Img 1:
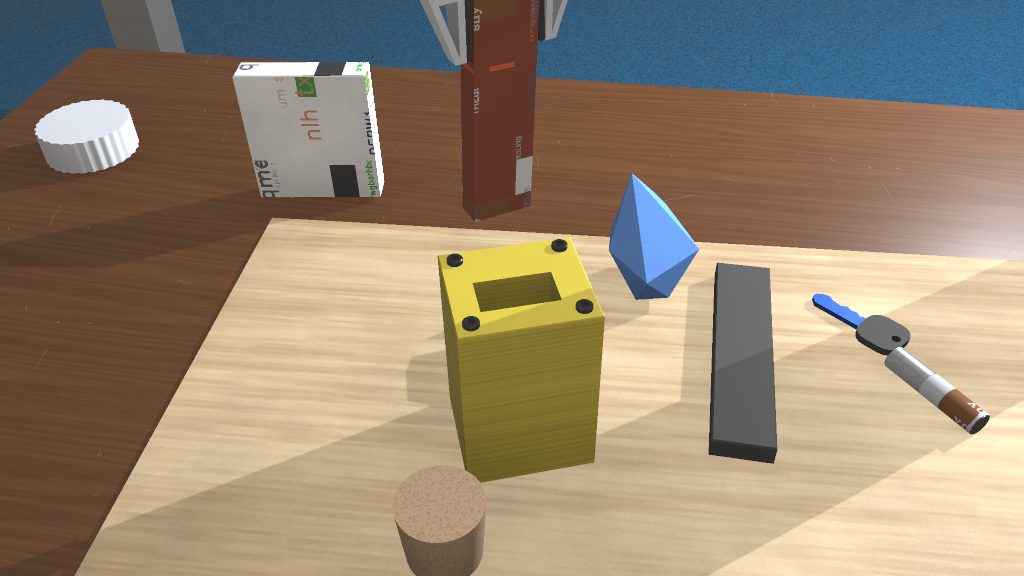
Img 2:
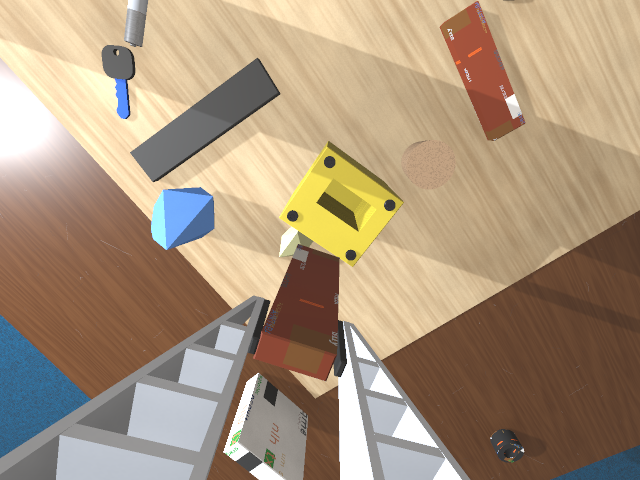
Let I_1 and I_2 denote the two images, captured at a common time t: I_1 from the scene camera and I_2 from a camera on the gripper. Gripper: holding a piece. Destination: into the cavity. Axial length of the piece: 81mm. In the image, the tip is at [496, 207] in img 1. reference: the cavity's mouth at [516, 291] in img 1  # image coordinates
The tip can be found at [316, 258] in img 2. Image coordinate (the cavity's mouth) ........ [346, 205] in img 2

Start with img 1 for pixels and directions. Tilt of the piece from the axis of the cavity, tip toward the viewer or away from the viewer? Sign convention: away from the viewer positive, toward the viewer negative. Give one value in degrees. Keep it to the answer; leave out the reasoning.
0
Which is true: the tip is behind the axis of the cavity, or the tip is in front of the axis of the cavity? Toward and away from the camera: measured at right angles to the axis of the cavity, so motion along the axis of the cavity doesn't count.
behind
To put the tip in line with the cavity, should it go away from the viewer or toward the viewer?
toward
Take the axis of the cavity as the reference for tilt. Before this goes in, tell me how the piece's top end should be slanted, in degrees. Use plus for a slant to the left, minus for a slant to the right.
+2°
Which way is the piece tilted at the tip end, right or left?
Left
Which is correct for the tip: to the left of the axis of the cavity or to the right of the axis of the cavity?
left
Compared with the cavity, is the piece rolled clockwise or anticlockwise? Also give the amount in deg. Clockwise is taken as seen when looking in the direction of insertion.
anticlockwise, 17°
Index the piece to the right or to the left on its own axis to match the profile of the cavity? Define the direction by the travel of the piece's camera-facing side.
left
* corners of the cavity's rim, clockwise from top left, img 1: [472, 283], [551, 271], [562, 300], [480, 312]
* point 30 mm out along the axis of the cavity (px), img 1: [515, 220]
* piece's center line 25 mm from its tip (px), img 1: [497, 146]
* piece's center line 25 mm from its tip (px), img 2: [311, 278]
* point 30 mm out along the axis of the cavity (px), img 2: [349, 220]
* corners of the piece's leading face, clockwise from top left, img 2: [298, 244], [338, 257], [333, 272], [293, 259]
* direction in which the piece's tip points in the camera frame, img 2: [0.06, -0.30, 0.95]
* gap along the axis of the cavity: 15.3 mm
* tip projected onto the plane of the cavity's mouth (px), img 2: [317, 248]
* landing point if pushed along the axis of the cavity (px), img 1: [497, 242]
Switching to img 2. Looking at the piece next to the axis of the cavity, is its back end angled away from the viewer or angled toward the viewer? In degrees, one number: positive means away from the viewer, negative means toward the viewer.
-1
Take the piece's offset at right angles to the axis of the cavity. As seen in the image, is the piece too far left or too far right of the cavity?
Too far left
